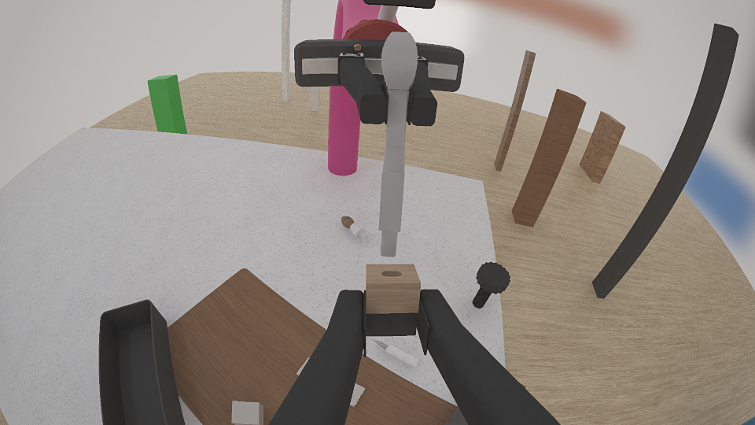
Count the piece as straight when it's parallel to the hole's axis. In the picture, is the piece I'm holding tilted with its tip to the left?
Yes
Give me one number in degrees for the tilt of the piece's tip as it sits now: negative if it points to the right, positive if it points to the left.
+2°
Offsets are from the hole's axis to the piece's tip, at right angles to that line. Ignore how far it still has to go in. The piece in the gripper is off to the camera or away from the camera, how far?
Away from the camera, 17.4 mm.
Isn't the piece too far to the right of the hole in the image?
No
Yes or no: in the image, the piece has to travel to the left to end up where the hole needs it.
No
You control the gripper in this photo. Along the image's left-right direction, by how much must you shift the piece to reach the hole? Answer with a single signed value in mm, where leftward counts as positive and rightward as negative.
-1.8 mm
